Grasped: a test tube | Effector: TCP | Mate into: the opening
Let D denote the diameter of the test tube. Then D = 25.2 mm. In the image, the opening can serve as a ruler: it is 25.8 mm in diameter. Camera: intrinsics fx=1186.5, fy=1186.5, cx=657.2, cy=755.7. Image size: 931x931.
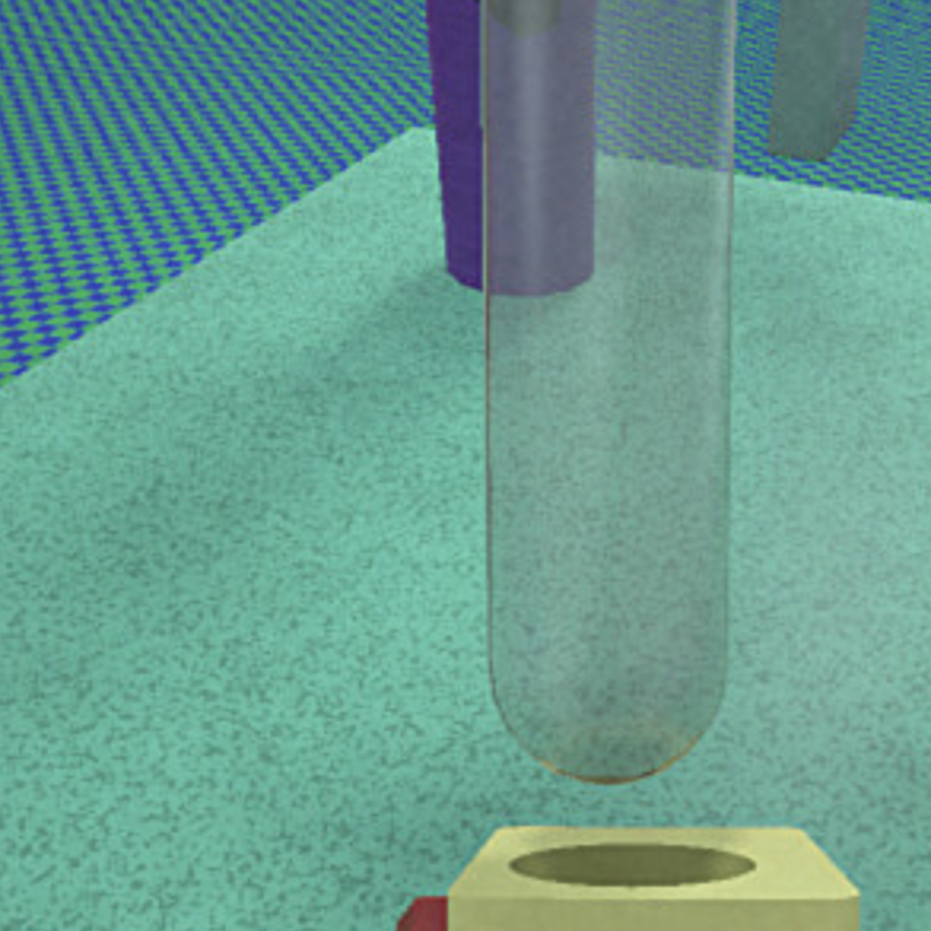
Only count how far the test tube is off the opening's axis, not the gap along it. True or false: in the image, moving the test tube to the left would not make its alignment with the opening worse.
False
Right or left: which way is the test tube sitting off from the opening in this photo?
left
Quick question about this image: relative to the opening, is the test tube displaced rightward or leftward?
It's displaced leftward.
